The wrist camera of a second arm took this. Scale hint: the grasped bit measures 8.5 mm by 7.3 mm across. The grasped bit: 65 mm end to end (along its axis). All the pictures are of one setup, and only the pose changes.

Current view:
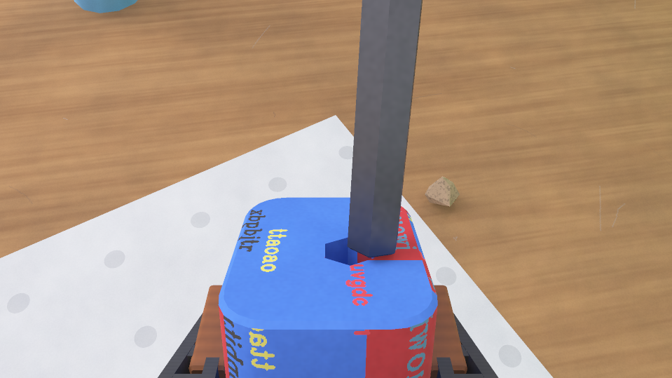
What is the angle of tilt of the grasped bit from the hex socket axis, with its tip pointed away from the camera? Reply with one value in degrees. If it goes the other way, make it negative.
1
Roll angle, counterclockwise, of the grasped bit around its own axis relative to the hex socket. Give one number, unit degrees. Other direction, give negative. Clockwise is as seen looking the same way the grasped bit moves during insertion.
-12
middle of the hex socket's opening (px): [349, 250]
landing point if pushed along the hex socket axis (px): [372, 251]

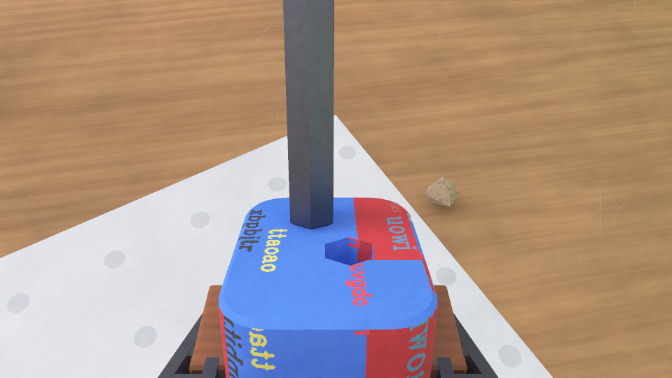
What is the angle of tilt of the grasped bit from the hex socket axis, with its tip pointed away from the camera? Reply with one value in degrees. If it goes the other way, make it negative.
0
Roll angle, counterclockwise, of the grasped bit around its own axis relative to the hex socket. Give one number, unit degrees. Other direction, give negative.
-2
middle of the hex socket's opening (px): [349, 250]
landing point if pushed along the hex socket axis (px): [312, 220]

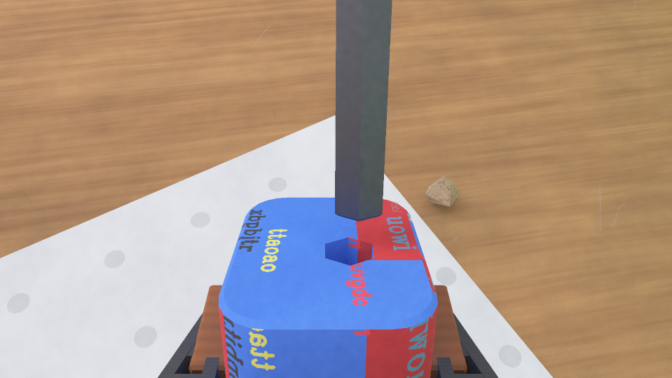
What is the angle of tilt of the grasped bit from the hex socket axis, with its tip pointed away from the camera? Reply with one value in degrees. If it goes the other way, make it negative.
0
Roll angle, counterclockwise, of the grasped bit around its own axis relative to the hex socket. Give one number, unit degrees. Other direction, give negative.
-2
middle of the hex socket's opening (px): [349, 250]
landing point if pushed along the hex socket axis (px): [357, 240]

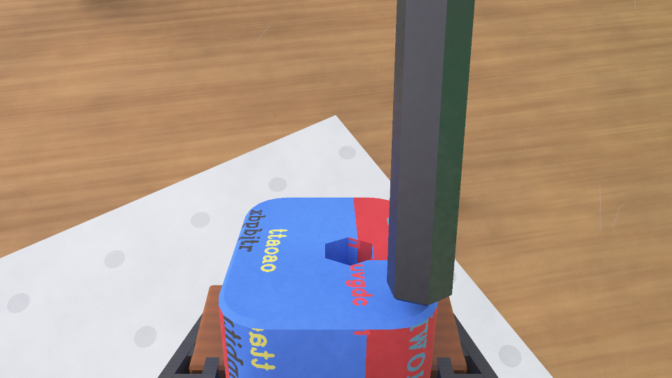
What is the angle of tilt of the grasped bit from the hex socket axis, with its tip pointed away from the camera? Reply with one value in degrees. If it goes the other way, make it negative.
-6
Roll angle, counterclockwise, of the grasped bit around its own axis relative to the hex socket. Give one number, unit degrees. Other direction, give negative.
6
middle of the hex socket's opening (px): [349, 250]
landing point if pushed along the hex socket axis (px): [416, 310]

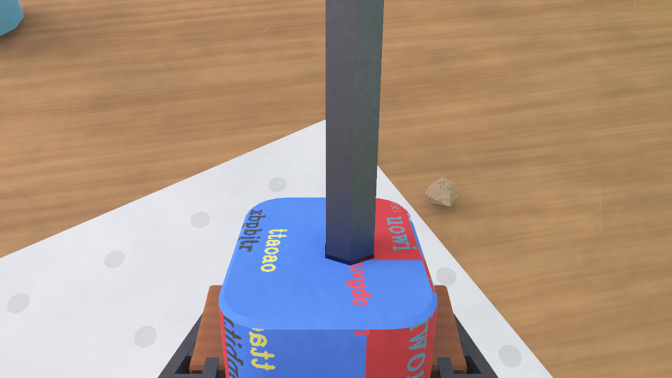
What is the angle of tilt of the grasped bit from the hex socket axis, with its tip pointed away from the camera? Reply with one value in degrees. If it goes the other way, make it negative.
0
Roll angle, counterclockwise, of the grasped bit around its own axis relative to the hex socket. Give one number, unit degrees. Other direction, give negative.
0
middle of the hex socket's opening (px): [349, 250]
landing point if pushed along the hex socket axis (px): [349, 250]

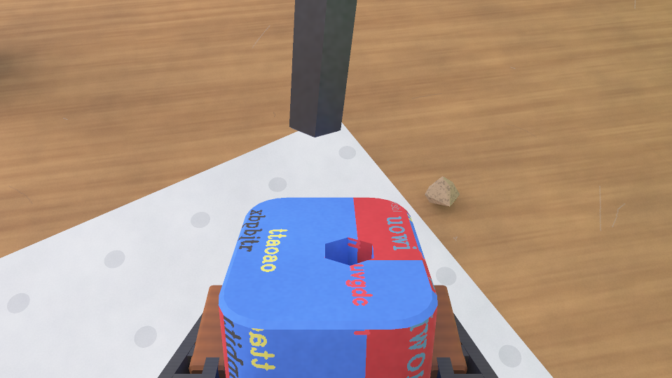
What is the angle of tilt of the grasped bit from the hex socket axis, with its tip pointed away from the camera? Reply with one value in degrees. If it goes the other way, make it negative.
18
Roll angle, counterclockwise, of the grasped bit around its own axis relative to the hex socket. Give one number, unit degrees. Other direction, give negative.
1
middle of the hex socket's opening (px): [349, 250]
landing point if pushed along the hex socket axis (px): [316, 244]

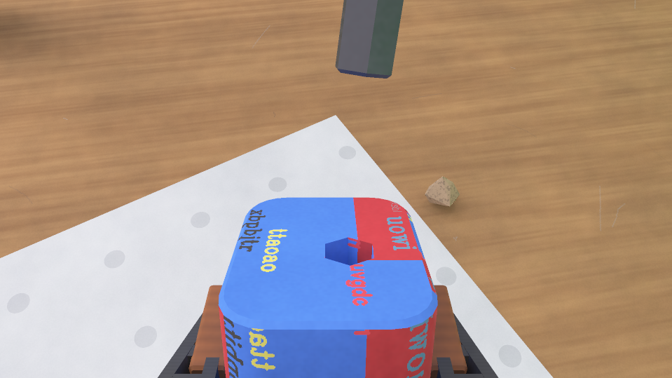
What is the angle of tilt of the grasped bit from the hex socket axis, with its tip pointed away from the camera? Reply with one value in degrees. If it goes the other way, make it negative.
-7
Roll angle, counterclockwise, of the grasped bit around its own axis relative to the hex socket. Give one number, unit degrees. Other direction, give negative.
3
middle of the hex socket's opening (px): [349, 250]
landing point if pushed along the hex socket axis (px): [357, 247]

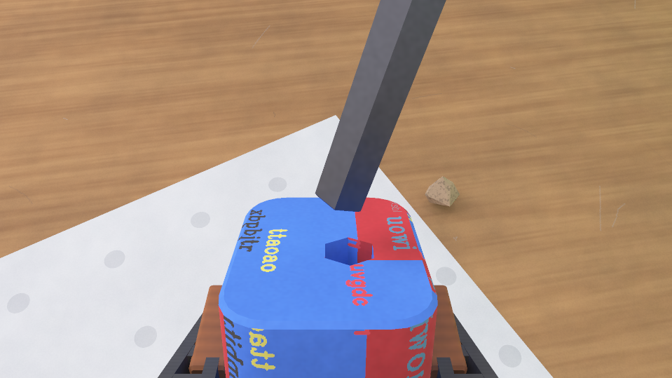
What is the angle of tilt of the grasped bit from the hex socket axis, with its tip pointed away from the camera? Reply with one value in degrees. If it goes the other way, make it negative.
9
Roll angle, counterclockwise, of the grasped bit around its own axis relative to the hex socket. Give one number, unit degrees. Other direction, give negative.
-13
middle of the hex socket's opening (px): [349, 250]
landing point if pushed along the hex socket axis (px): [339, 247]
